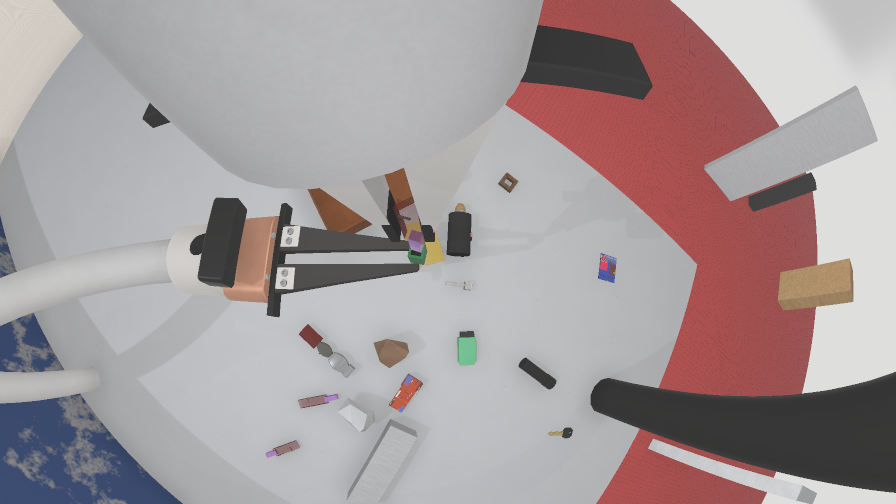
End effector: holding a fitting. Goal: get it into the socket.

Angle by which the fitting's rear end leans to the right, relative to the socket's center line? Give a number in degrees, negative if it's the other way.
+0.9
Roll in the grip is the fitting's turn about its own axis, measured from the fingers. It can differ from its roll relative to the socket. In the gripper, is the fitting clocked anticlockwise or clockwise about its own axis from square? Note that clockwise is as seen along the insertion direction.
clockwise
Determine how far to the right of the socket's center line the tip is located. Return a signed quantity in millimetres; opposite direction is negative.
+1.7
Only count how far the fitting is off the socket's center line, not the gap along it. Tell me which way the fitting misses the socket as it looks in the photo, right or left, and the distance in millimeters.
Right, 1.7 millimeters
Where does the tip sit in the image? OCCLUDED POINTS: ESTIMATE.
x=418, y=246
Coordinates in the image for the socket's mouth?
x=416, y=250
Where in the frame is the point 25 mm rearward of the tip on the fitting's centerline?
x=414, y=232
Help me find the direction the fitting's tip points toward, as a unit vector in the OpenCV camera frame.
[-0.01, 0.29, 0.96]
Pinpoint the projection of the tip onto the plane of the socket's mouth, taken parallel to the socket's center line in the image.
x=419, y=250
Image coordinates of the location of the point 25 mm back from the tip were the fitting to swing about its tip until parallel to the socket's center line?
x=413, y=233
